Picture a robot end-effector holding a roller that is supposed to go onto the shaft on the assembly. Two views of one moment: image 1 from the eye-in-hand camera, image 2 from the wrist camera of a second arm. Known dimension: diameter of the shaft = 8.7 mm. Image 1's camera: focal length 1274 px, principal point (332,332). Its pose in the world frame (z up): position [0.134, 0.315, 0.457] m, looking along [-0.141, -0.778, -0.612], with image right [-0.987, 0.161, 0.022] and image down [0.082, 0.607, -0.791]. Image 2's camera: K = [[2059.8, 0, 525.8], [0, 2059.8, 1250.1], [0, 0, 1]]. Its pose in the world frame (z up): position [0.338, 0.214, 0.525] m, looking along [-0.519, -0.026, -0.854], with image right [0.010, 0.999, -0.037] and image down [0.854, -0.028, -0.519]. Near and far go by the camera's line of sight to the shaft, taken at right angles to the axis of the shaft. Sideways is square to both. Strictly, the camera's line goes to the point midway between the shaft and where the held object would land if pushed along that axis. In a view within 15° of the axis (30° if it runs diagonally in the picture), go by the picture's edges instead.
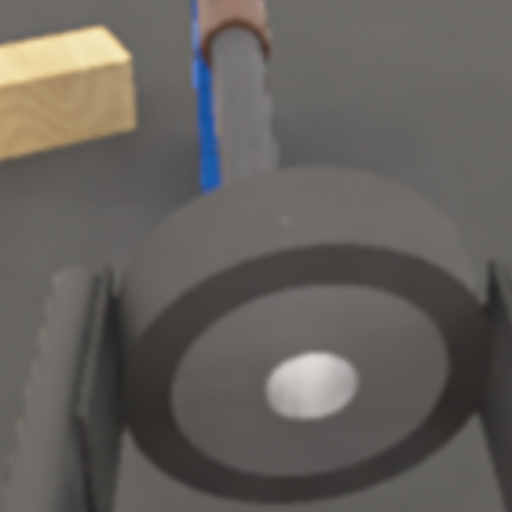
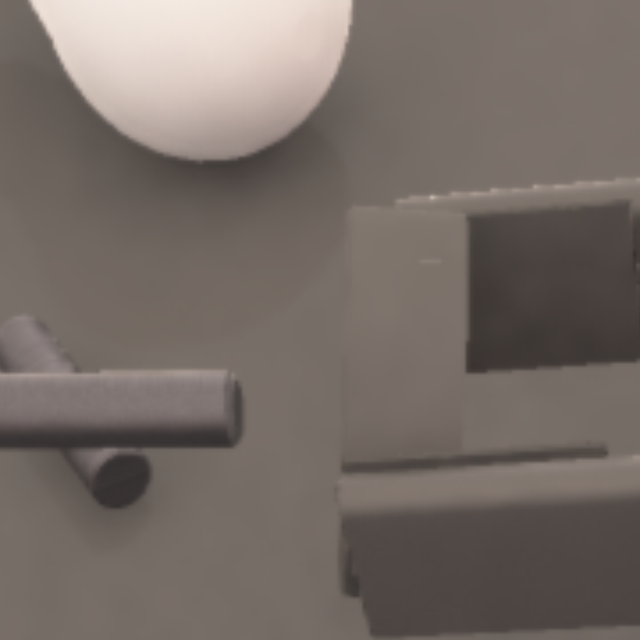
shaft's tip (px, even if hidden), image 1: (258,237)
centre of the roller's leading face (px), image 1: (293,305)
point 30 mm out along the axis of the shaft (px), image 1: (277,384)
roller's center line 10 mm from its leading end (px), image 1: (306,362)
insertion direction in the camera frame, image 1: [-0.11, -0.61, 0.78]
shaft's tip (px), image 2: (238,409)
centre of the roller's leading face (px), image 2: (342,406)
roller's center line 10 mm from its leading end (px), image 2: (423,411)
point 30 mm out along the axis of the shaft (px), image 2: (483,407)
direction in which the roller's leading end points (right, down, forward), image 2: [-1.00, -0.03, -0.09]
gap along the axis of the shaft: 12 mm
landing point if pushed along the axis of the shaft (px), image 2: (244,407)
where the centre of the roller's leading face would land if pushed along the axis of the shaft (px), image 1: (285,250)
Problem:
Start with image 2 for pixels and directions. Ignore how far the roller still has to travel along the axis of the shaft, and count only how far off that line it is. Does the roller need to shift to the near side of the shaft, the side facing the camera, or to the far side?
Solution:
near
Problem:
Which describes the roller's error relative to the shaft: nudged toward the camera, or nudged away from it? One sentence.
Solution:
It's nudged away from the camera.
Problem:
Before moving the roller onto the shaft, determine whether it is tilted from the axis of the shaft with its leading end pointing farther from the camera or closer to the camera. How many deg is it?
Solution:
7° closer
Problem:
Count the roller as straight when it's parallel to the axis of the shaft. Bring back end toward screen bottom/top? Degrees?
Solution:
Toward screen top, 4°
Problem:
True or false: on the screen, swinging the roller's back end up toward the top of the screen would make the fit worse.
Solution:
False
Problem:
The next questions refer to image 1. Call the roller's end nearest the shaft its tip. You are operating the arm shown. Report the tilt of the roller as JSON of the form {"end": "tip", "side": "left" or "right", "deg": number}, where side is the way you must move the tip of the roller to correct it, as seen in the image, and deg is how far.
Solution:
{"end": "tip", "side": "right", "deg": 3}
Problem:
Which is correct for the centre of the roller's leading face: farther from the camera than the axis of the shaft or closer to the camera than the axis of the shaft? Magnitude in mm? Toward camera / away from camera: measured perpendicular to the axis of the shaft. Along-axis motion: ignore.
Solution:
3 mm farther
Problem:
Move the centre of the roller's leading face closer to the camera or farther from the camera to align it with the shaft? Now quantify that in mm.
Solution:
3 mm closer
